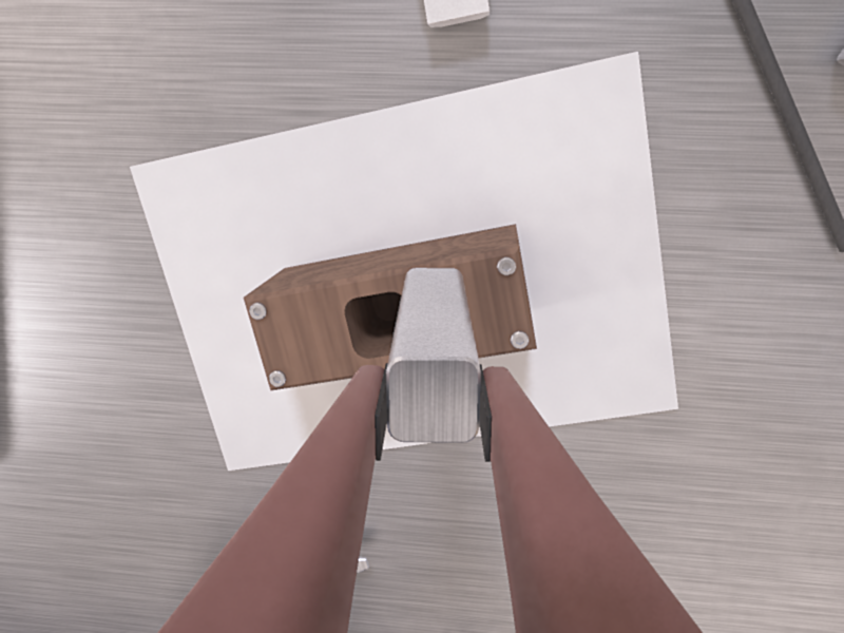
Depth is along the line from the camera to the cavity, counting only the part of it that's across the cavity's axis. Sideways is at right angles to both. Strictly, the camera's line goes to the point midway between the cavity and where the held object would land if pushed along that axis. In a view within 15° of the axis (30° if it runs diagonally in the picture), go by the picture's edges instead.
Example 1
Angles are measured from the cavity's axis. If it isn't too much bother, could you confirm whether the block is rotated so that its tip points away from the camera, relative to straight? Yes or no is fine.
Yes

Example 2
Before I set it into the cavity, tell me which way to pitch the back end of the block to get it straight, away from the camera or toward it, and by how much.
Away from the camera by 3°

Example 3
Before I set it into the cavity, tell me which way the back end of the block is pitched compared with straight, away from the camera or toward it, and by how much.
Toward the camera by 3°

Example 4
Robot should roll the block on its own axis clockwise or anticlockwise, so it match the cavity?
anticlockwise

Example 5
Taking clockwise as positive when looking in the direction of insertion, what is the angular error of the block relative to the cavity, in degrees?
12°

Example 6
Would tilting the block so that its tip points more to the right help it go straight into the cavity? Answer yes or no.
yes

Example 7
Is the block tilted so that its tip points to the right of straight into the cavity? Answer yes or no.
no

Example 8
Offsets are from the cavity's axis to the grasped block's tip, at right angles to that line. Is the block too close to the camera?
Yes.

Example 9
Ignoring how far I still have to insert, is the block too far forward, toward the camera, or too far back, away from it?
It's too far forward.

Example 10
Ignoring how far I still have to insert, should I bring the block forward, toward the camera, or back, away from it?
I should bring it back.

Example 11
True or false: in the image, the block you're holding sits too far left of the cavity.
False

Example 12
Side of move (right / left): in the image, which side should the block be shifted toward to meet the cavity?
Left

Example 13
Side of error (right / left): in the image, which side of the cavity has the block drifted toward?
Right
